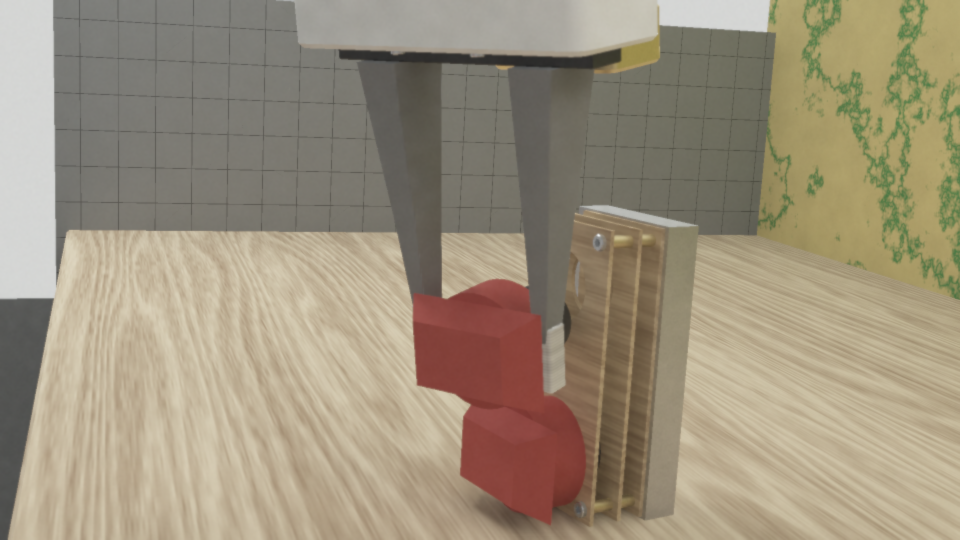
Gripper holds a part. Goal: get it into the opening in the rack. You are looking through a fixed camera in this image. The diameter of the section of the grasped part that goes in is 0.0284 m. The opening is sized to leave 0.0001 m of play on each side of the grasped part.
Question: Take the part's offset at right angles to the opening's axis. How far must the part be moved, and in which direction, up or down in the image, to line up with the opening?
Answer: 12.3 mm up

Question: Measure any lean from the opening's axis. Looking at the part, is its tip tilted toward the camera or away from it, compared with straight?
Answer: away

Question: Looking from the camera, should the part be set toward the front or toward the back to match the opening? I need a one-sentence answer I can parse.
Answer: It should be set toward the front.

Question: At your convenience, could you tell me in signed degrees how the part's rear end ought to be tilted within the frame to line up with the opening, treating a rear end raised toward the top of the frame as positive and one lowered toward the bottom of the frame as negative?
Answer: +13.6°

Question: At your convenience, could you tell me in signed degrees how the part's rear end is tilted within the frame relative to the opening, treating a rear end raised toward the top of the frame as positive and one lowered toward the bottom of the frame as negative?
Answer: -13.6°

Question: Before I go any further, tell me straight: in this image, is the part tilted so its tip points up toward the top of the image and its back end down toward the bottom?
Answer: Yes
